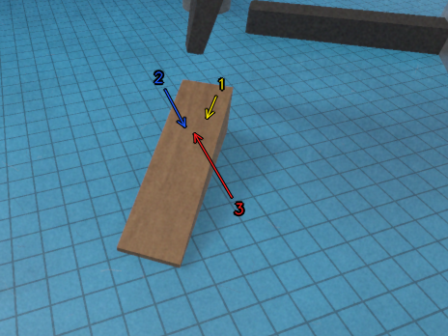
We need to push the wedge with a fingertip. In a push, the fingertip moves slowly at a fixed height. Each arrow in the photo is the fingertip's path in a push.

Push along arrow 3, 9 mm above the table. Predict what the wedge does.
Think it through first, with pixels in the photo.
The push goes from (231, 197) to (194, 133).
In the photo, it goes mostly up.
The center of mass is at (188, 150).
The push's line passes right of the center of mass.
Pushing up, right of the center of mass, turns it counterclockwise.
Answer: It slides, and turns counterclockwise by about 10° (seen from above).
